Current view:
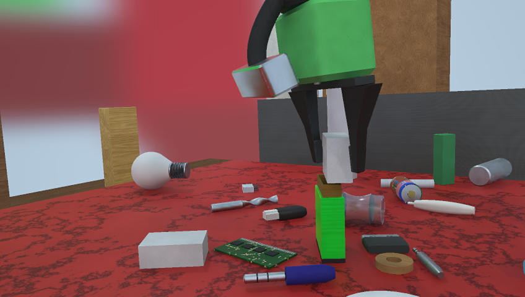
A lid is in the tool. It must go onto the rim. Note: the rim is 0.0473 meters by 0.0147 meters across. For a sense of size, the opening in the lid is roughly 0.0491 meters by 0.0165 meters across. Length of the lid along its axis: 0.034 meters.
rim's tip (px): (328, 179)
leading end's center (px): (336, 176)
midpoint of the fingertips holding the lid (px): (336, 166)
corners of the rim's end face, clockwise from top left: (317, 174), (333, 173), (341, 184), (322, 185)
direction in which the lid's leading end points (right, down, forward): [0.04, 0.99, 0.11]
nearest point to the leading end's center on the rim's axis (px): (328, 174)
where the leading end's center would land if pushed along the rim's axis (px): (336, 181)
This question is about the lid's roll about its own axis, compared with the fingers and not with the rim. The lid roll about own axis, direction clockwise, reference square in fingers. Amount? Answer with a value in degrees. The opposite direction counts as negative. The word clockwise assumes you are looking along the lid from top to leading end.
+27
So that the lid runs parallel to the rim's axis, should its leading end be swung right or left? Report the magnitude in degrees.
0 degrees
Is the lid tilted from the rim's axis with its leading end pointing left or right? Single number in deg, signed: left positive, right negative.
0
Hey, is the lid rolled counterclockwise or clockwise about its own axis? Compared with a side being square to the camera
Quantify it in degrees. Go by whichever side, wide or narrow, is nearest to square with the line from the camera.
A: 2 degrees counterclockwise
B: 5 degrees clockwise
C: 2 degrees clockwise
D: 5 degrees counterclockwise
D
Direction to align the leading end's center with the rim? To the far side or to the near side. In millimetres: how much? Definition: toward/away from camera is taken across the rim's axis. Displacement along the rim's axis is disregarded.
Can't tell exactly from this view: somewhere between 5.0 mm to the near side and 13.0 mm to the far side. A closer look or another angle would help.
